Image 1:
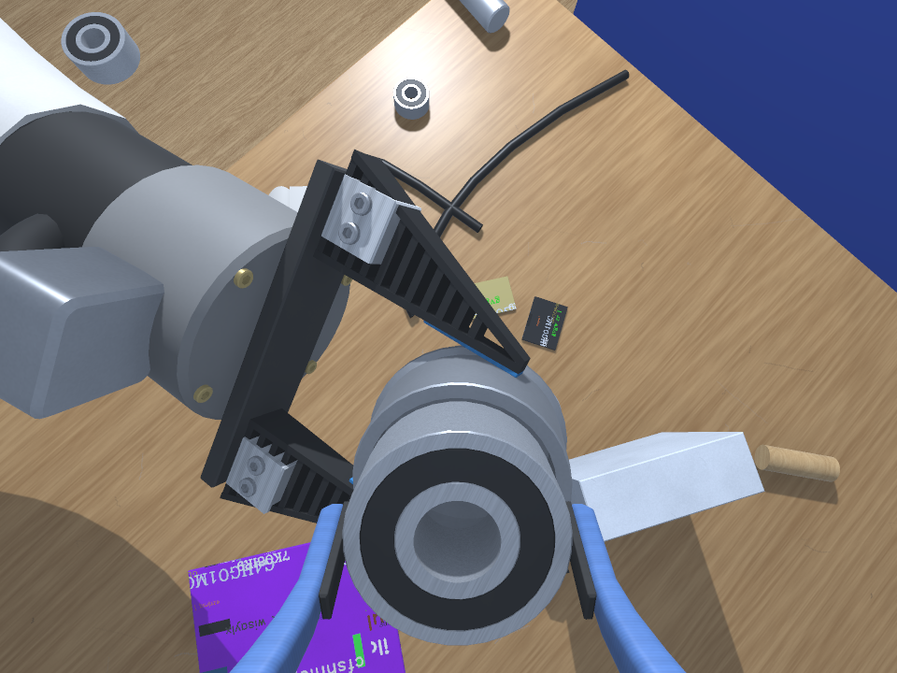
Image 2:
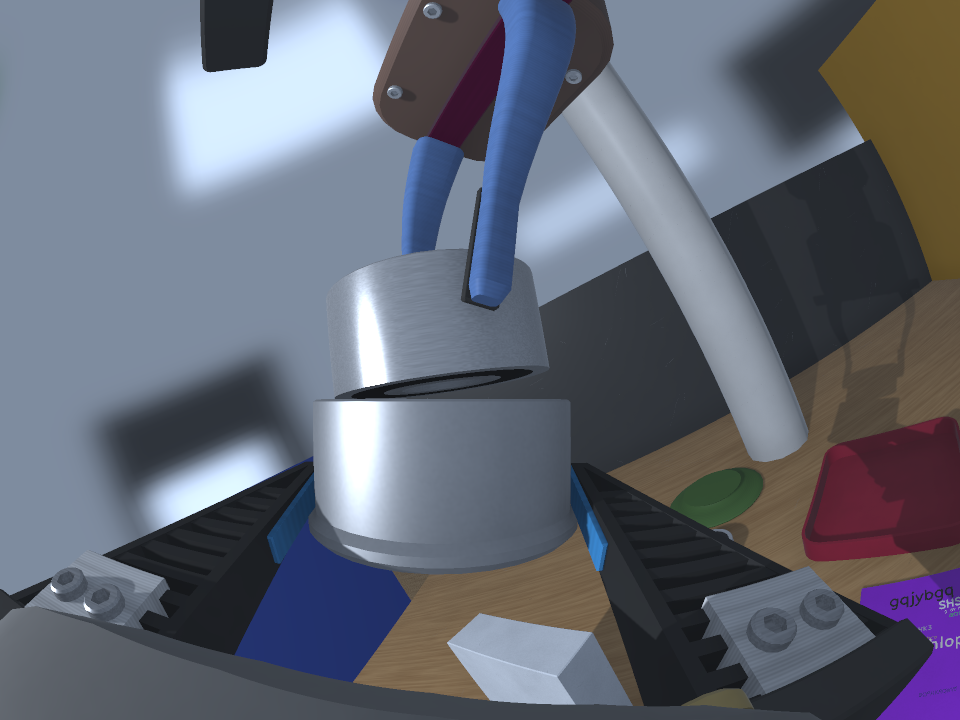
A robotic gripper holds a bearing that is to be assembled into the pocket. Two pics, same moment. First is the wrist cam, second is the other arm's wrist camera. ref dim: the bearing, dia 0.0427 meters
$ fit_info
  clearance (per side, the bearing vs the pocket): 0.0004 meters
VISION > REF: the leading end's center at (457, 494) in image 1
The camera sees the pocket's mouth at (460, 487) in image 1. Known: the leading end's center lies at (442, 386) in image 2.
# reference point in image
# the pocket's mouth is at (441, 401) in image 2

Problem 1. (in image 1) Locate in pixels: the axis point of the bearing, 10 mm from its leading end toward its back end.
(457, 516)
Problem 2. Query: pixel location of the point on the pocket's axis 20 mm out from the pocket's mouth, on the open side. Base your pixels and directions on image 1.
(452, 543)
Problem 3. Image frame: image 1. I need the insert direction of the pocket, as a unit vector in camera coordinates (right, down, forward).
[0.08, -0.26, 0.96]
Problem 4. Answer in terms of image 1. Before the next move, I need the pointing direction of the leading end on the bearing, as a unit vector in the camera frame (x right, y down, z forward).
[0.01, -0.14, 0.99]
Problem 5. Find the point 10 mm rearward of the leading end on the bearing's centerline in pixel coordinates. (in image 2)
(435, 337)
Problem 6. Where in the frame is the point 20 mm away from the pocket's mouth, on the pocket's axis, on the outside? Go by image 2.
(442, 303)
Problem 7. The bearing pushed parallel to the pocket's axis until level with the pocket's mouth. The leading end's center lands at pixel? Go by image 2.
(442, 401)
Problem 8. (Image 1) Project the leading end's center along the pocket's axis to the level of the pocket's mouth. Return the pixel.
(458, 486)
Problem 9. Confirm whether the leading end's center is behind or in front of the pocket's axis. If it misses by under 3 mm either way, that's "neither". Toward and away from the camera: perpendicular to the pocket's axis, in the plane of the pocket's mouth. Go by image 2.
neither
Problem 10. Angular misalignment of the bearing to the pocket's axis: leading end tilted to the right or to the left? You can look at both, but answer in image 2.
Right
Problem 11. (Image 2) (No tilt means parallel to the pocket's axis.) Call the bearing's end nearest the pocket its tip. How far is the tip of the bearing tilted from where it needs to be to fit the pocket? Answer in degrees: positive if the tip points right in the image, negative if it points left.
+8°
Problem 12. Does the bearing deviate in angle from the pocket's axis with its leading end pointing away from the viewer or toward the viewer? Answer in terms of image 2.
Toward
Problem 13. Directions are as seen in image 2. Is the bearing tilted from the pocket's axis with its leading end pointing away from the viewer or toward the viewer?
Toward
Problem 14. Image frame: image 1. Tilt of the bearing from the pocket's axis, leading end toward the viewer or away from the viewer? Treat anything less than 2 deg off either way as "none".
Away
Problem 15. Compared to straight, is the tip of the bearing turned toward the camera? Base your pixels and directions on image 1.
No
